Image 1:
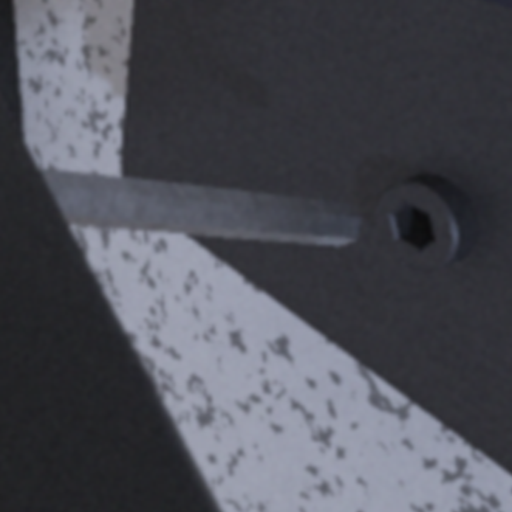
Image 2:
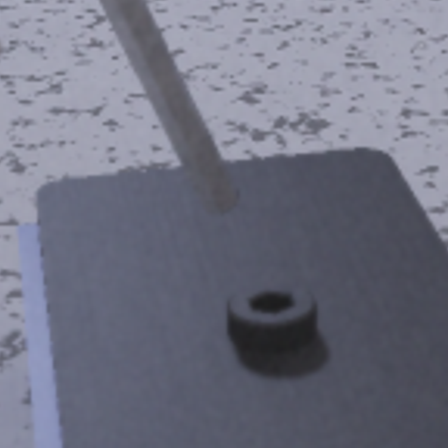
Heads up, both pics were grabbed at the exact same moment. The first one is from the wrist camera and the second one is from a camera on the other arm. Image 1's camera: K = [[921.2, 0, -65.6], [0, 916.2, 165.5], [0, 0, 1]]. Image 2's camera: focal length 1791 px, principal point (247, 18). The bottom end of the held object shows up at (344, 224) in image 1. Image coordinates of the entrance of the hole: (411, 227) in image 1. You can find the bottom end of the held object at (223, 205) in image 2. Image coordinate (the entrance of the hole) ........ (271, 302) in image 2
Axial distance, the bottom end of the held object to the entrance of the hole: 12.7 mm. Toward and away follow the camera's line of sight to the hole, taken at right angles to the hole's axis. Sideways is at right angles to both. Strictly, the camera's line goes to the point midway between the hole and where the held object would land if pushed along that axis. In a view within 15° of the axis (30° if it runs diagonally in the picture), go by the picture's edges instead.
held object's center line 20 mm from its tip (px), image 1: (210, 211)
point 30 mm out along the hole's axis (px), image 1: (206, 308)
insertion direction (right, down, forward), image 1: [0.89, -0.25, 0.38]
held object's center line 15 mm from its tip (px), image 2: (170, 97)
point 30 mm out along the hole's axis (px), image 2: (260, 60)
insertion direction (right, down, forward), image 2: [0.05, 0.95, 0.32]
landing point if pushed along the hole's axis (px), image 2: (229, 304)
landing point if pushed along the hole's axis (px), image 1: (427, 193)
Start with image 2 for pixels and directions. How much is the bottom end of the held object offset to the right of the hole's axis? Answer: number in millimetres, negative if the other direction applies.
-5
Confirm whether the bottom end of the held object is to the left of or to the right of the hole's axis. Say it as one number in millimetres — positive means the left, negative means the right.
5
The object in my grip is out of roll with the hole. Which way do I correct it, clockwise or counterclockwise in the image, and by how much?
Counterclockwise, by 13.1°.
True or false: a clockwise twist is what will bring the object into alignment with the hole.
False
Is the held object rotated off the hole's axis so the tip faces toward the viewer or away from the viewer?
away
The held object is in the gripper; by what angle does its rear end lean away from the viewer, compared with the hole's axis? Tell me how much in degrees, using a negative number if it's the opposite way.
-4.8
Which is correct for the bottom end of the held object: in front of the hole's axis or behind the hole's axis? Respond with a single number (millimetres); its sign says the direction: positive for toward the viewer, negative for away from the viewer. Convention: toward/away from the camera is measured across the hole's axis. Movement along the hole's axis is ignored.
0
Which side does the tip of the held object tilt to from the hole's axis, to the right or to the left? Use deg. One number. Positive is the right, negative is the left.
20.8
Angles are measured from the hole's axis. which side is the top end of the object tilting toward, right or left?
left
